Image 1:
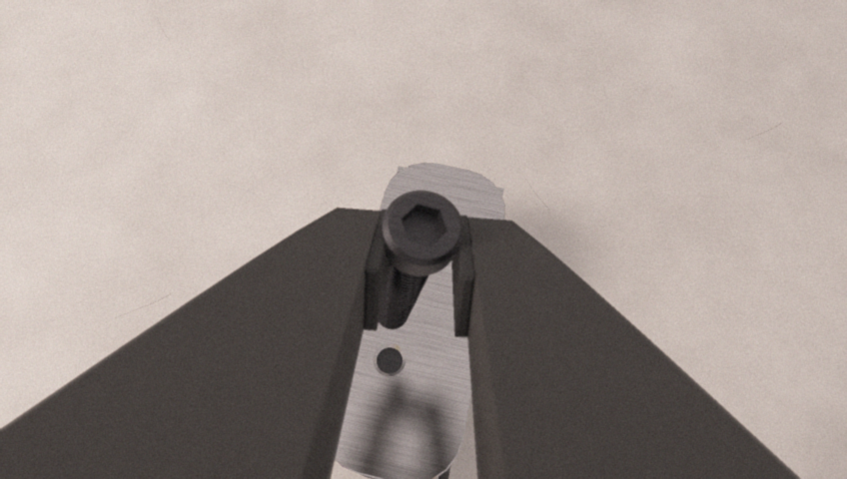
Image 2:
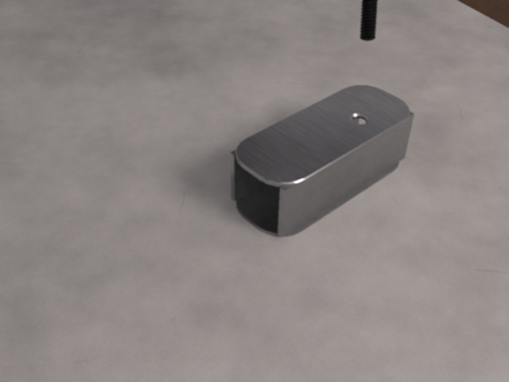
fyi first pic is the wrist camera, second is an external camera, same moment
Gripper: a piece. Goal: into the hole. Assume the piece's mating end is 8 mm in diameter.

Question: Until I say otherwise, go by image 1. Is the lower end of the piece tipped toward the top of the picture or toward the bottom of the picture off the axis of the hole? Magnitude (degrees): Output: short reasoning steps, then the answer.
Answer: Lower end at (391, 314)
50 mm back along its center line: (420, 235)
If it were straight, that would be at (385, 220)
The difference has a component of 13.6 px toward the bottom of the picture
At about 5.76 px/mm, that's 13.6 / 5.76 = 2.4 mm
Its rear end leans asin(2.4 / 50) = 3° that way, so its lower end points toward the top of the picture
Answer: up, 3°
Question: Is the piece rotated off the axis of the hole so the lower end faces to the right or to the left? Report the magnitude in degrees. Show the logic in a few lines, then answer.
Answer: Lower end at (391, 314)
50 mm back along its center line: (420, 235)
If it were straight, that would be at (385, 220)
The difference has a component of 34.7 px to the right
At about 6.39 px/mm, that's 34.7 / 6.39 = 5.4 mm
Its rear end leans asin(5.4 / 50) = 6° that way, so its lower end points to the left
Answer: left, 6°
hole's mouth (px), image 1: (389, 359)
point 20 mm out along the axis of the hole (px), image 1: (387, 344)
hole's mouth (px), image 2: (359, 118)
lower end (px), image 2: (367, 38)
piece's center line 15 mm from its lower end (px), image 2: (369, 8)
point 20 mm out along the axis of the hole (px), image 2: (363, 87)
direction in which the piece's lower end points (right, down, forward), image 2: [0.05, 0.82, 0.57]
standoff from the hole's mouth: 47.9 mm
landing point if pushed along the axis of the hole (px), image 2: (356, 118)
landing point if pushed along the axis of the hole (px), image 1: (394, 358)
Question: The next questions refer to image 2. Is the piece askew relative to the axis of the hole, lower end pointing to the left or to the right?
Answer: right
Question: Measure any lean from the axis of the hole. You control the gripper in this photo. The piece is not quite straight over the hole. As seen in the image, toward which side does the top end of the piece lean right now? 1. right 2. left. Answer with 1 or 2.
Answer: 2
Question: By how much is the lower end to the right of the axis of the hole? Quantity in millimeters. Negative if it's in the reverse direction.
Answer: -1.7
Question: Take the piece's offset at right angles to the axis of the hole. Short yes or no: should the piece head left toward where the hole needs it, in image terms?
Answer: No
